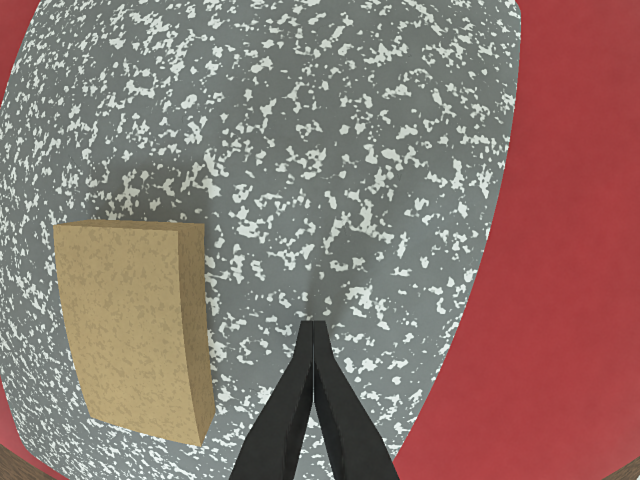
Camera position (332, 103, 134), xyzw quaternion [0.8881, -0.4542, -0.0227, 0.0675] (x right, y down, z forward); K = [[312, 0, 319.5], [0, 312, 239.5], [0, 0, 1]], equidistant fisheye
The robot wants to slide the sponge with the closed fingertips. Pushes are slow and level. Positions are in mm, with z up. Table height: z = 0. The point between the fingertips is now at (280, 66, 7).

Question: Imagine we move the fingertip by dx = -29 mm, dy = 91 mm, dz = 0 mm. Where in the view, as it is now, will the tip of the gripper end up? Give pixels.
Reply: (124, 273)

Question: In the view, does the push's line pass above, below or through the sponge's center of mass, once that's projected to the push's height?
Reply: Above it

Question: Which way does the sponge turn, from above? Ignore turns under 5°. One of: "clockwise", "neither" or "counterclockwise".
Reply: counterclockwise

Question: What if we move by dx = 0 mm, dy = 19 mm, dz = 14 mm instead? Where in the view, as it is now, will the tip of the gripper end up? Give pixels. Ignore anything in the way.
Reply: (274, 332)

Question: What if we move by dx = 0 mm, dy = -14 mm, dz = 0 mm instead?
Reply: (337, 356)
